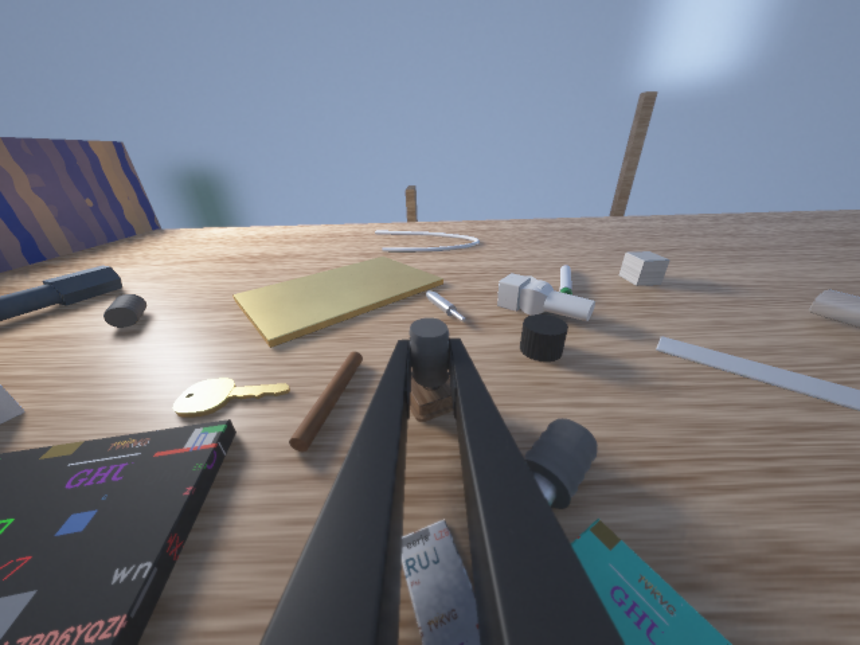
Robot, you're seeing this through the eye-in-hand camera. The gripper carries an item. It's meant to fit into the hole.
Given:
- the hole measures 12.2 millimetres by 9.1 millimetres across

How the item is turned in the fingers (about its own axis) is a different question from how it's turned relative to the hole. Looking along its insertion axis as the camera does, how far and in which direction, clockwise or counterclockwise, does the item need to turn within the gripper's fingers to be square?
It needs to turn 24.0° clockwise in the fingers.

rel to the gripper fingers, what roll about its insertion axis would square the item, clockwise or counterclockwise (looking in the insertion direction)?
clockwise

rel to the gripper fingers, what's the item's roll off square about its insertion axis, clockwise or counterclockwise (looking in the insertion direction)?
counterclockwise
